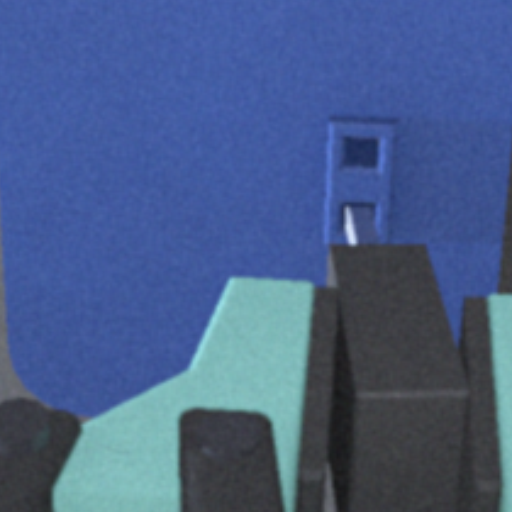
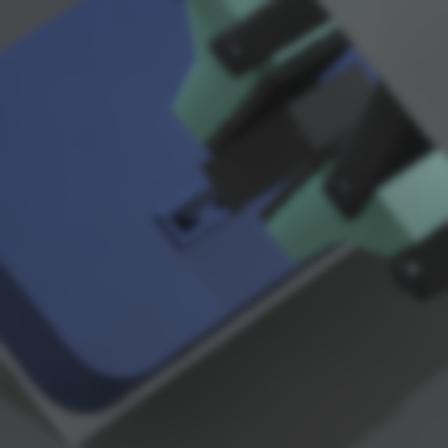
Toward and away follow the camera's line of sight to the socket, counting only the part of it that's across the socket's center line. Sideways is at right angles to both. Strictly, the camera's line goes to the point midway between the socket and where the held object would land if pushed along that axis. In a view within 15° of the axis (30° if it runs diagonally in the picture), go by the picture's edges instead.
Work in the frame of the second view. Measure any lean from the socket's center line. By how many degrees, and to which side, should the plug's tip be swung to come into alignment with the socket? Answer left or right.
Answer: 9 degrees, right
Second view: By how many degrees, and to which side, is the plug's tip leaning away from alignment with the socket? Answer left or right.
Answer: 9 degrees, left
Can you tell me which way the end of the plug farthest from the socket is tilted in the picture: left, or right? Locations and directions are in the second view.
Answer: Right
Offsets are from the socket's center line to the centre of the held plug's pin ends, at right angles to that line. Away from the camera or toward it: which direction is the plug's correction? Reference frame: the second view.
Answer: Away from the camera.
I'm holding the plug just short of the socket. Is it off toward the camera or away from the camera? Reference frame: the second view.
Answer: It's off toward the camera.
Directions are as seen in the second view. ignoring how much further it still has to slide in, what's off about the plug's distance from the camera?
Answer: it's too close
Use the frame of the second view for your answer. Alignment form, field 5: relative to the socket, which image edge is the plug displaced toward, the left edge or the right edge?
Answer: Left edge
